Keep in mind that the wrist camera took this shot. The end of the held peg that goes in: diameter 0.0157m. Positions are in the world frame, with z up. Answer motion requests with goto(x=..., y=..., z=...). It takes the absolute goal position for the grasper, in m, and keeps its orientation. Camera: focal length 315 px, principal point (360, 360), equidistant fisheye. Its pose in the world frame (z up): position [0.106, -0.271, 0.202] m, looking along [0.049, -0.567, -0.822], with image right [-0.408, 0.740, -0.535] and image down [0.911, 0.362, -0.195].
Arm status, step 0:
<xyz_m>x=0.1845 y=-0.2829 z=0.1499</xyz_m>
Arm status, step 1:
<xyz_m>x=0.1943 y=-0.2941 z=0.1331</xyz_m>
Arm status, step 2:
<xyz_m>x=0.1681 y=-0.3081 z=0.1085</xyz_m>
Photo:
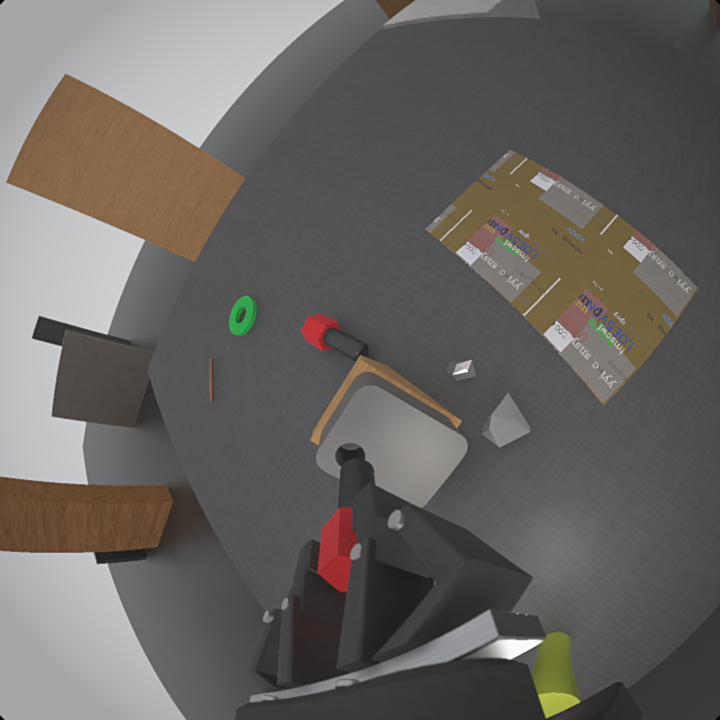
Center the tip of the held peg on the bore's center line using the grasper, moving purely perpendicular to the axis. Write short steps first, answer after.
Now at x=0.1681 y=-0.3081 z=0.1085
Move by x=0.0057 y=-0.0012 z=0.0002
x: 0.1681 + 0.0057 = 0.1738
y: -0.3081 - 0.0012 = -0.3093
z: 0.1085 + 0.0002 = 0.1087
Answer: goto(x=0.1738, y=-0.3093, z=0.1087)

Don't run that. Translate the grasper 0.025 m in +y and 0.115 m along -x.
goto(x=0.0531, y=-0.2831, z=0.1085)
